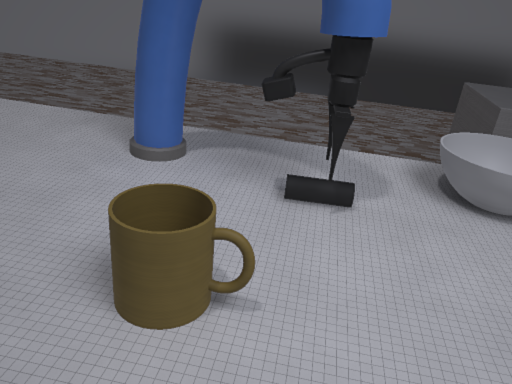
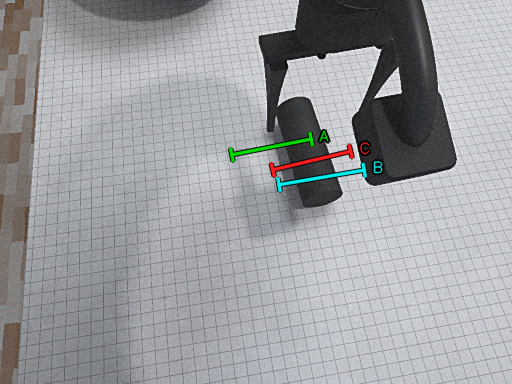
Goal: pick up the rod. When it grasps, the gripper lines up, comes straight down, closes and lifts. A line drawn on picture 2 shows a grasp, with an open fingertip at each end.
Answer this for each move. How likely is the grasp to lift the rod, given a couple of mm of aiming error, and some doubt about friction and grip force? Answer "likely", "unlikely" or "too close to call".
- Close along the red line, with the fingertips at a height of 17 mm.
likely
